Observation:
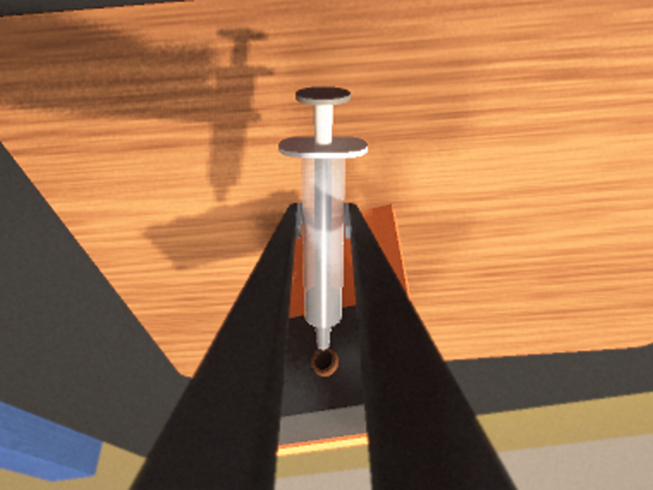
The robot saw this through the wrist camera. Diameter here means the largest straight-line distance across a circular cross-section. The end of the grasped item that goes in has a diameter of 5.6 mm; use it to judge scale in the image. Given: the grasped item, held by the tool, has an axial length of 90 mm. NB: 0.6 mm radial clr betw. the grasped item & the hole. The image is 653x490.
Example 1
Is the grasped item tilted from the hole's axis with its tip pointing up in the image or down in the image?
Down
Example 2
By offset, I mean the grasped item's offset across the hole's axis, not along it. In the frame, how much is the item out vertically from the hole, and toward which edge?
4.1 mm, toward the top edge
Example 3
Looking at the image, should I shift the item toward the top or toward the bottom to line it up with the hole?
Shift it toward the bottom of the image.
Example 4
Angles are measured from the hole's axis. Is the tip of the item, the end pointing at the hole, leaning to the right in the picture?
No
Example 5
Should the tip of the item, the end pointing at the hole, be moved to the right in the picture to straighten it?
Yes
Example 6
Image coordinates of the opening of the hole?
(323, 359)
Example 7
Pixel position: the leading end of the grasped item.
(323, 344)
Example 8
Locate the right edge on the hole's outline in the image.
(332, 358)
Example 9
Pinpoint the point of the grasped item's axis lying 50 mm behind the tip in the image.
(323, 220)
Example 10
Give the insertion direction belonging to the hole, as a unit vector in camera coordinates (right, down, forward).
[0.32, 0.63, 0.71]
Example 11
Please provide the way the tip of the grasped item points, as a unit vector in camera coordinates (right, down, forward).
[0.00, 0.91, 0.41]
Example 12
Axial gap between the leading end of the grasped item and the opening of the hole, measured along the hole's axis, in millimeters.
2.8 mm
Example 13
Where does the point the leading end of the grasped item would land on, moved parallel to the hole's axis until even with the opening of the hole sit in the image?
(325, 348)
